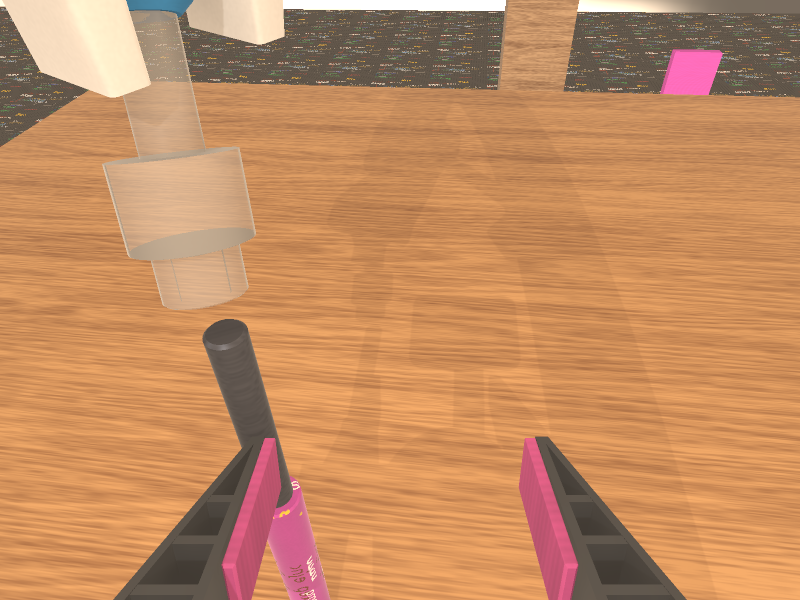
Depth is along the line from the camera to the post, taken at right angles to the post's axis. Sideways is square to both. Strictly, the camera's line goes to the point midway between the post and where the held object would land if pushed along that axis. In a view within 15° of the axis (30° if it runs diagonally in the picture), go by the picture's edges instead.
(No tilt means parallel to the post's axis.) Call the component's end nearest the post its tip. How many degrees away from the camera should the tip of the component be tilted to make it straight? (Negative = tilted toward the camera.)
20°
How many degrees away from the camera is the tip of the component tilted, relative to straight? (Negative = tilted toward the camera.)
-20°
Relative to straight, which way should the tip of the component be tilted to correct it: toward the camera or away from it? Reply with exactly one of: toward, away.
away
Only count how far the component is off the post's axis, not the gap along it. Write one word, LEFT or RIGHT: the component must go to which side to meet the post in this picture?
RIGHT
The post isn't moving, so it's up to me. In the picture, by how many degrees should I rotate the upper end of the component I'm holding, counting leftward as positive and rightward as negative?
5°
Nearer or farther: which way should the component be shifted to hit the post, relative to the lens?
Nearer
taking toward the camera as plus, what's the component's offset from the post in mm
-5 mm
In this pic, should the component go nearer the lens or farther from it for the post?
Nearer
